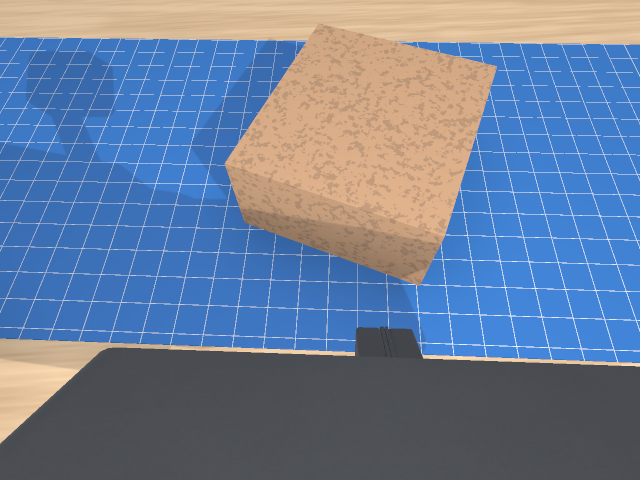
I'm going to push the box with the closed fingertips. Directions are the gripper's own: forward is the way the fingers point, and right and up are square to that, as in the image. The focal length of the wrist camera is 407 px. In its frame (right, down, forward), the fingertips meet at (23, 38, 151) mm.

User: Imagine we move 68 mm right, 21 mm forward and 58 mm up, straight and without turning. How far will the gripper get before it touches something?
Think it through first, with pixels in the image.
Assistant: Path of the gripper's tip: (383, 341) to (564, 181)
Height above the table: 42 mm to 67 mm
Nothing is in the way.
Answer: All the way
